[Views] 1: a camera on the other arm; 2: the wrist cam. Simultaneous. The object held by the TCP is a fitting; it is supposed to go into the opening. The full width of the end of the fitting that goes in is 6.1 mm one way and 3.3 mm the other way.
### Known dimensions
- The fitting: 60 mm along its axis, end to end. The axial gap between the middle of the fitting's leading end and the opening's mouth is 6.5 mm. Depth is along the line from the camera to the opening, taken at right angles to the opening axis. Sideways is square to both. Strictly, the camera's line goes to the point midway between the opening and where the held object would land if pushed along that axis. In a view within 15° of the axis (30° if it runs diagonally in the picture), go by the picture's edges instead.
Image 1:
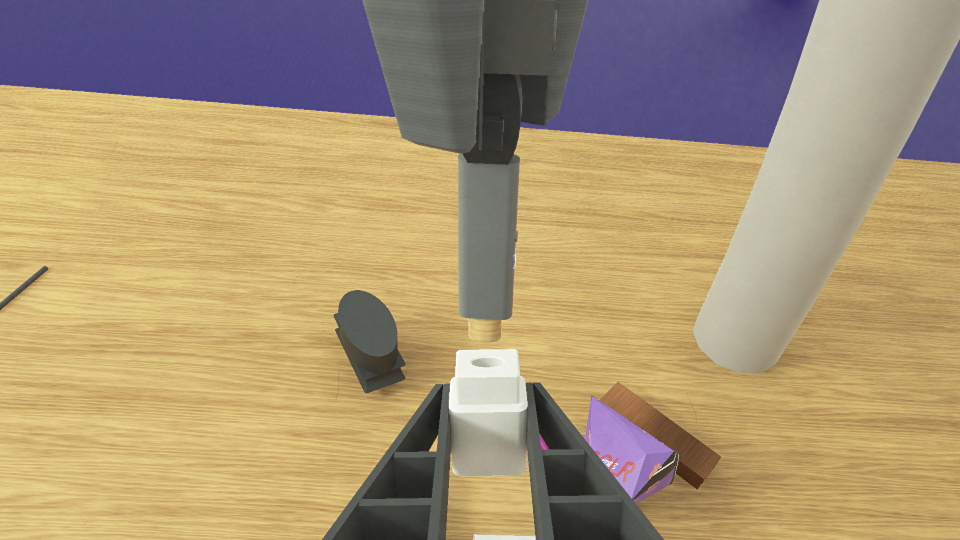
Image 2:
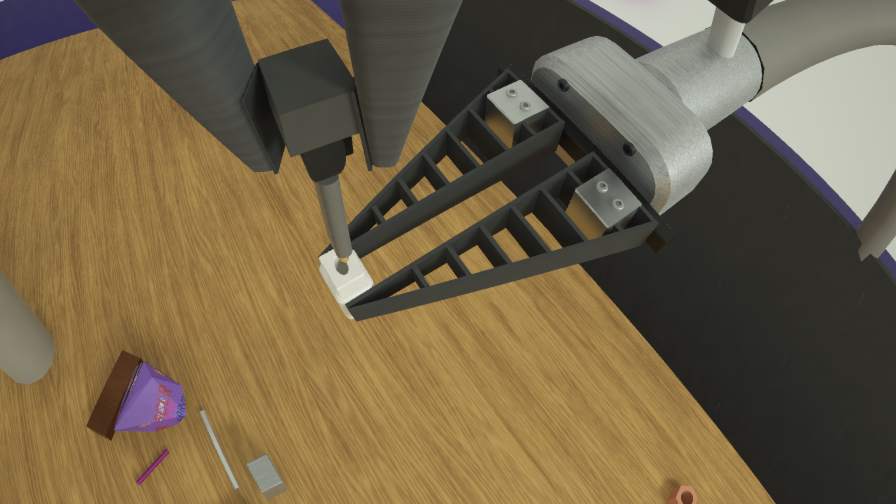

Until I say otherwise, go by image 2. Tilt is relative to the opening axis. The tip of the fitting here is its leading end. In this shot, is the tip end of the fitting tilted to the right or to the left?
It's tilted to the left.
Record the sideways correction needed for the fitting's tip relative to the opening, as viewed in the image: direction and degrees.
Right, 5°
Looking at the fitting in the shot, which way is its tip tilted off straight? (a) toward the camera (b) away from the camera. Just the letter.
a
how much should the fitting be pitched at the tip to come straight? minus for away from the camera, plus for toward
-2°
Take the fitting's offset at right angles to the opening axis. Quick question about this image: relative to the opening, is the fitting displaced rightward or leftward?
It's displaced rightward.
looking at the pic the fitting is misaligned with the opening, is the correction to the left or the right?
to the left
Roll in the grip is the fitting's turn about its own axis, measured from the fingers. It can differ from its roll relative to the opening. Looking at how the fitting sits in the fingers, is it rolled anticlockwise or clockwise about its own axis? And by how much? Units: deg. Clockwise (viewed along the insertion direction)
anticlockwise, 29°
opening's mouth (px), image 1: (487, 361)
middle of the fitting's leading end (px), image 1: (484, 337)
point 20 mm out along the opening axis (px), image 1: (485, 268)
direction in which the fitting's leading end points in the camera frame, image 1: [-0.02, 0.85, 0.53]
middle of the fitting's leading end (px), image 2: (342, 253)
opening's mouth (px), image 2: (340, 265)
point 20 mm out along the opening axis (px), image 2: (325, 232)
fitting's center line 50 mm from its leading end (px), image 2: (313, 117)
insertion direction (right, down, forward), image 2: [-0.02, 0.43, 0.90]
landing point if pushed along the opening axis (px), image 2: (346, 263)
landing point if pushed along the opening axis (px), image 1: (485, 366)
